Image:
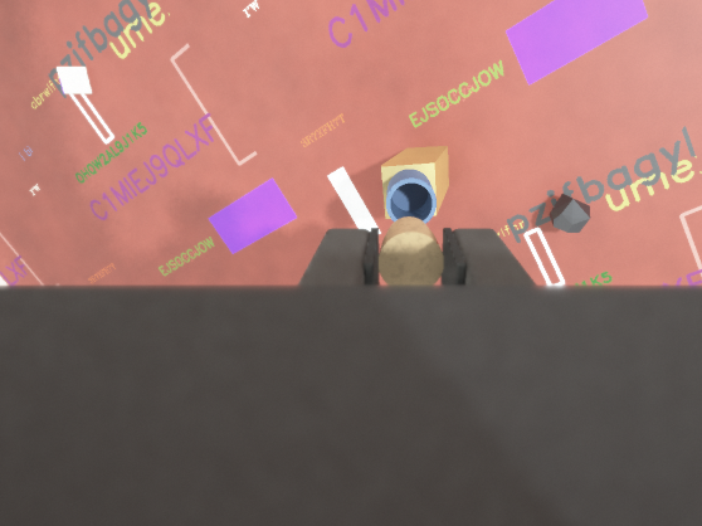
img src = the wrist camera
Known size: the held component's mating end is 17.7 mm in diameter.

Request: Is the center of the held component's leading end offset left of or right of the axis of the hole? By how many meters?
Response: Left, 0.0022 m
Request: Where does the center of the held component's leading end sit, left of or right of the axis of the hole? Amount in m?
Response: Left, 0.0022 m
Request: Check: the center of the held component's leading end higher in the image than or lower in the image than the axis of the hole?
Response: Lower
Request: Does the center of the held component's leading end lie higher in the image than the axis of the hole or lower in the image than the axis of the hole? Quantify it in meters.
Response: Lower, 0.0021 m
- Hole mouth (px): (411, 204)
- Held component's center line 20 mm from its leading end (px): (410, 258)
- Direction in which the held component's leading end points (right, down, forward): [0.00, -0.37, 0.93]
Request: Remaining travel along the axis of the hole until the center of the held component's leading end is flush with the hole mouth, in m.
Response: Unclear from nearly end-on: probably 0.0320 to 0.0510 m. A side view would help.
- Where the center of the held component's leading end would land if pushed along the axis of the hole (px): (406, 209)
